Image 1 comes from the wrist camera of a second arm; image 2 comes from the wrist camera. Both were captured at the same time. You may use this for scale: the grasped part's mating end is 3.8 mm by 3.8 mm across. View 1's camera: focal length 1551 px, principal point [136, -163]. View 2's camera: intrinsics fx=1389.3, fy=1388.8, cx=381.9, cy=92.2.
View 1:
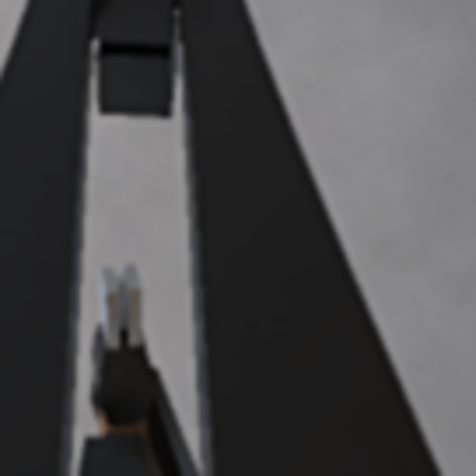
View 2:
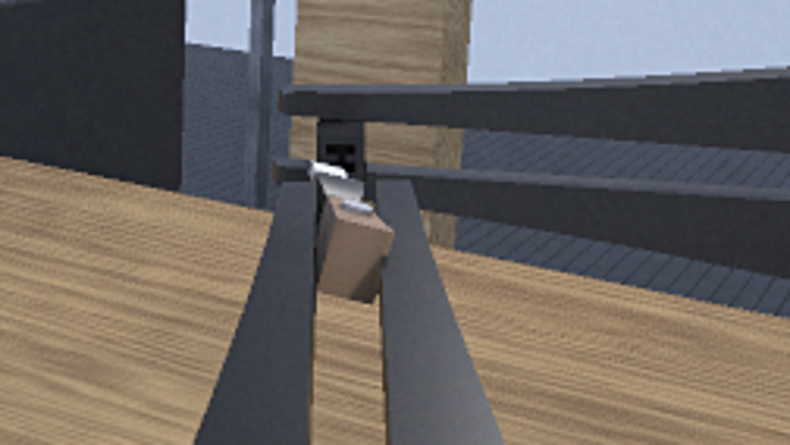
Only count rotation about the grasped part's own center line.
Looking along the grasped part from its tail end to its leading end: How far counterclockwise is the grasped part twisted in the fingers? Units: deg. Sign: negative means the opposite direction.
-16
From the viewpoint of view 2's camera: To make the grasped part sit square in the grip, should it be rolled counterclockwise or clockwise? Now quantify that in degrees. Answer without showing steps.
counterclockwise, 16 degrees
